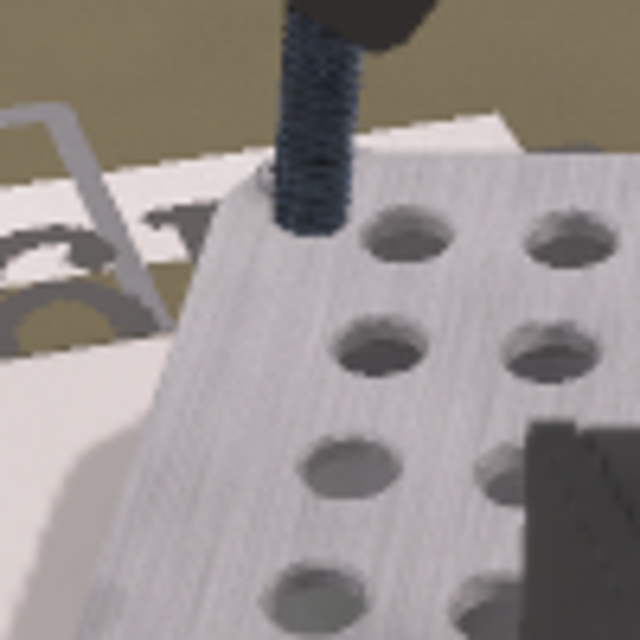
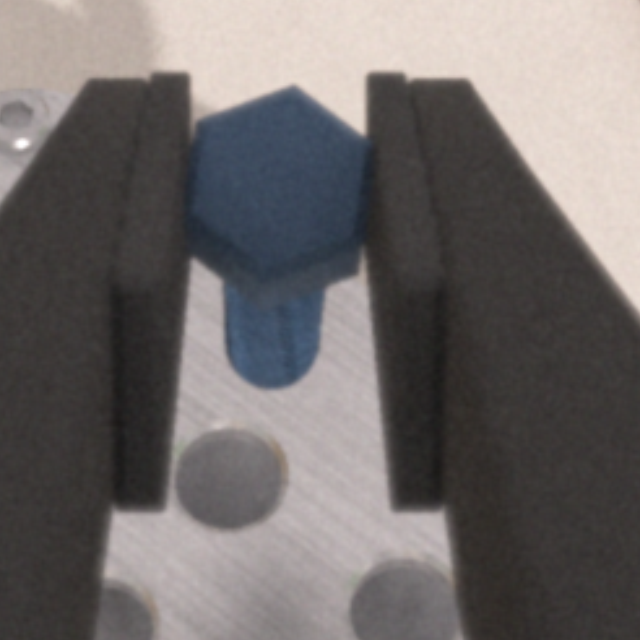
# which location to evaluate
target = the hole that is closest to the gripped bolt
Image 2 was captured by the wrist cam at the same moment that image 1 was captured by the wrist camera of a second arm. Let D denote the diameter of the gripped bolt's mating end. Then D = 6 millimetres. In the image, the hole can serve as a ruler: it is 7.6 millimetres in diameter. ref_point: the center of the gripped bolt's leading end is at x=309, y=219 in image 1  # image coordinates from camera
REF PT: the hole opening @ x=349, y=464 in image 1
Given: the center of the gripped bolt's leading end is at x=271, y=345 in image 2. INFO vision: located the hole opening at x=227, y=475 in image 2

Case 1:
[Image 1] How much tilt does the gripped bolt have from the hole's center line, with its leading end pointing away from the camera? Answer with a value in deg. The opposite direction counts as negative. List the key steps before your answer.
If it were straight, the gripped bolt would be seen about 55° from end-on
It's seen about 60° from end-on
Its tail end leans 60 - 55 = 5° away from the camera, so its leading end points towards the camera
Final answer: -5
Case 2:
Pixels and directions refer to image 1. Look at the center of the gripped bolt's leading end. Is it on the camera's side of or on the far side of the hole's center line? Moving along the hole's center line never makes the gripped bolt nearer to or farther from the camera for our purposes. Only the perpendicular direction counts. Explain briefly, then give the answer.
Image 1: leading end at x=309, y=219, hole at x=349, y=464
Image 2: leading end at x=271, y=345, hole at x=227, y=475
Let g be the gap along the axis, d the offset away from image 1's camera, and s the offset to the right in image 1
s ≈ -1.2 mm
In image 1 it looks 18.6 mm out along the axis: 0.77 g + 0.64 d = 18.6
In image 2 it looks 3.1 mm across the axis (right is positive): 0.88 d - 0.48 s = 3.1
Solving: g = 21.8 mm, d = 2.9 mm
Final answer: Far side
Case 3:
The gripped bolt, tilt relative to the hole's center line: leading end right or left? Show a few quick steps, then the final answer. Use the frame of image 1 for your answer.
Leading end at x=309, y=219
10 mm back along its center line: x=318, y=100
If it were straight, that would be at x=298, y=107
The difference has a component of 21.1 px right
At about 13.74 px/mm, that's 21.1 / 13.74 = 1.5 mm
Its tail end leans asin(1.5 / 10) = 9° that way, so its leading end points left
Final answer: Left
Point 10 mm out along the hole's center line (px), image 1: x=340, y=364
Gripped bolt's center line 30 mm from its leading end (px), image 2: x=278, y=196
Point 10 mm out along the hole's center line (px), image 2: x=225, y=418
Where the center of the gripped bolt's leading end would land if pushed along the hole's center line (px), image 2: x=272, y=477
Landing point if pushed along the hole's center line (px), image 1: x=332, y=443
